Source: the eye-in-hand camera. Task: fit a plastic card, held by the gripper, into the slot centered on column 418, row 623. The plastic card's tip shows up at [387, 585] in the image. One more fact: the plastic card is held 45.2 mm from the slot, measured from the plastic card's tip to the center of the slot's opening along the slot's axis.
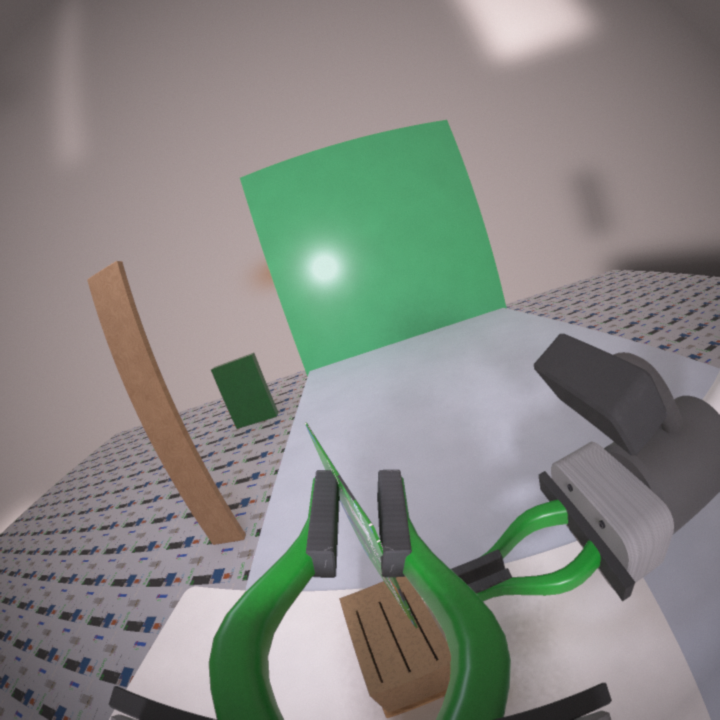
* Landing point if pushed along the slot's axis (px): [409, 627]

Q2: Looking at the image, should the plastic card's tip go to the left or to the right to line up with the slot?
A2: Right

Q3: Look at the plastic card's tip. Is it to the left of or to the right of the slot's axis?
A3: Left

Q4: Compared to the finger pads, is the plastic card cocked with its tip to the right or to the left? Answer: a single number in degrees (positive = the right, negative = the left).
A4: 14
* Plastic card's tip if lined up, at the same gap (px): [398, 580]

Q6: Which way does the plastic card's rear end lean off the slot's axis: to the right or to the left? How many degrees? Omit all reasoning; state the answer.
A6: 0°

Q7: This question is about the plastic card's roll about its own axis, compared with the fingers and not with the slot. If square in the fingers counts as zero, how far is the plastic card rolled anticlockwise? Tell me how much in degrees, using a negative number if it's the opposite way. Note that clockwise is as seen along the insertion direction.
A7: 25

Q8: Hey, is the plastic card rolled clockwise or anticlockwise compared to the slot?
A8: Anticlockwise
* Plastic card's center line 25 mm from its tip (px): [376, 562]

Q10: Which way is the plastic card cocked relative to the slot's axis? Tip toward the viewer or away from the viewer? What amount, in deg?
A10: 13° away

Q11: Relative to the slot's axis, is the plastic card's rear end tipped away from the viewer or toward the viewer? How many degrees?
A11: 13° toward
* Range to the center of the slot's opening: 21.0 cm
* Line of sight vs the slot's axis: 32°
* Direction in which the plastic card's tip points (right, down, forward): [0.25, 0.86, 0.44]
